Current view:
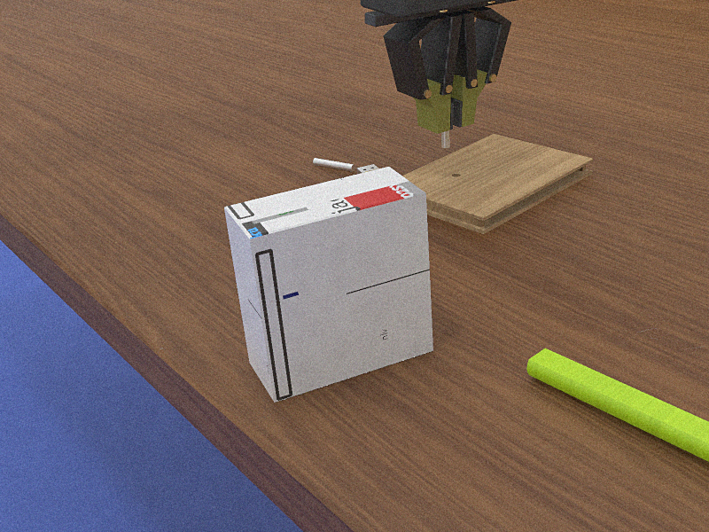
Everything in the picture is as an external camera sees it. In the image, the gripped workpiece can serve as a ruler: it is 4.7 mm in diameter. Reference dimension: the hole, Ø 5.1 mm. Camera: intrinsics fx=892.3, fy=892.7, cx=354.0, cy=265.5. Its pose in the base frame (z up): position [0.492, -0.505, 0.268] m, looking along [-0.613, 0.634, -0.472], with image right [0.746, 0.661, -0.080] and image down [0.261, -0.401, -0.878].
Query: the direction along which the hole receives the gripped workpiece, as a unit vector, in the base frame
[0.00, 0.00, -1.00]

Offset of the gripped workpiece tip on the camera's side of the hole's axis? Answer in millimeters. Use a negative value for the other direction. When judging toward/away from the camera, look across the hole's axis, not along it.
-7

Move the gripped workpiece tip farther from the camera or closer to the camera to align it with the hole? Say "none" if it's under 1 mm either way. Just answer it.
Closer

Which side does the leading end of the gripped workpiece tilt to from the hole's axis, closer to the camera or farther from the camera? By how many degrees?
Unclear from this view: probably between 9 deg closer and 23 deg farther. A closer look or another angle would help.

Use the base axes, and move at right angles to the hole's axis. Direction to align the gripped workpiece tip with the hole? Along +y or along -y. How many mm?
-y, 2 mm

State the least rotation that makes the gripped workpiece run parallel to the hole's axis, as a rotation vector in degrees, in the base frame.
[1, -1, 0]

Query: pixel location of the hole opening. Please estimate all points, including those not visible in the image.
[456, 175]

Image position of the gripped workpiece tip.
[445, 146]

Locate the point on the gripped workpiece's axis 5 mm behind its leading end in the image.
[445, 138]

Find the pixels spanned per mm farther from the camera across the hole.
0.7

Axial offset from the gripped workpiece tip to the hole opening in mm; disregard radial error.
16 mm

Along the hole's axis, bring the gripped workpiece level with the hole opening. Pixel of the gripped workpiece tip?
[446, 171]
